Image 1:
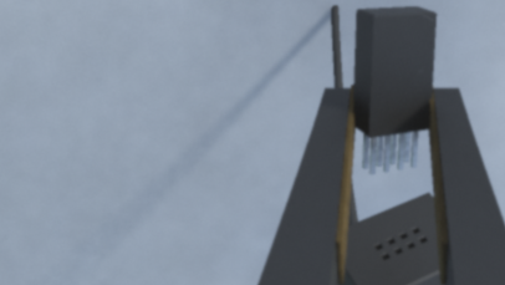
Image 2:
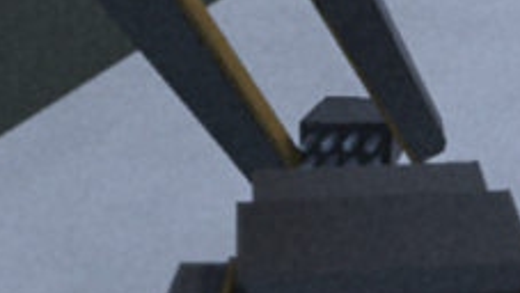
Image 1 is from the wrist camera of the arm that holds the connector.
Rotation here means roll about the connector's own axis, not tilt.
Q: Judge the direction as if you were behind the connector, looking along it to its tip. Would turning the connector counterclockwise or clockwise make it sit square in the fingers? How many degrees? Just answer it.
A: clockwise, 28.5°

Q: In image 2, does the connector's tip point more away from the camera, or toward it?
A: toward

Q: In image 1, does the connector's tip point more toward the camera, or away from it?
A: away

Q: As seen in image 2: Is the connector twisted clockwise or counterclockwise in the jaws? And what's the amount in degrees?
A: clockwise, 28.5°
